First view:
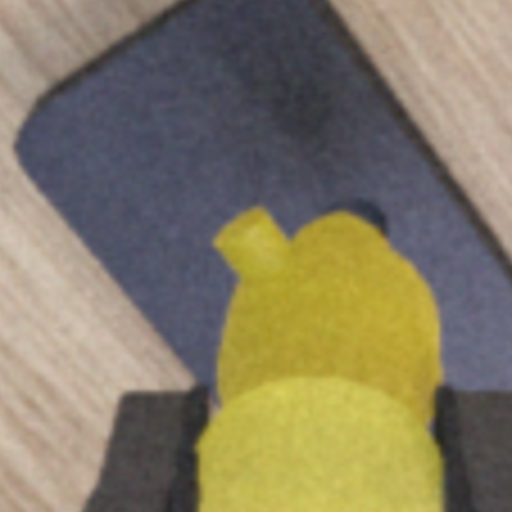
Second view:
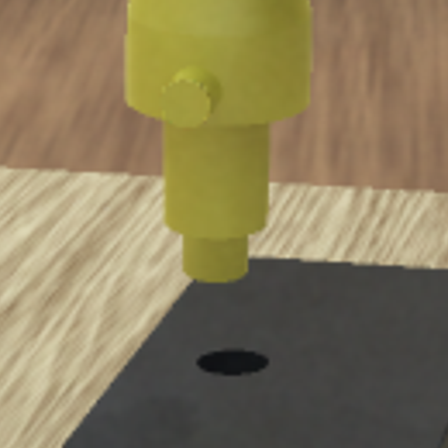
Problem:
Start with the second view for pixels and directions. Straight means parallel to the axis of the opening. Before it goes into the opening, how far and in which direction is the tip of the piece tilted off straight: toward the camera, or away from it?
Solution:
2° away from the camera
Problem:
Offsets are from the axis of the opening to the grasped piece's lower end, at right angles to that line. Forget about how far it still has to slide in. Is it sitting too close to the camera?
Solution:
Yes
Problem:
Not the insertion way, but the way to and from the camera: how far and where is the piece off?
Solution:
4.3 mm too close to the camera
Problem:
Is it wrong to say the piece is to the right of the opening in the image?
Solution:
Yes
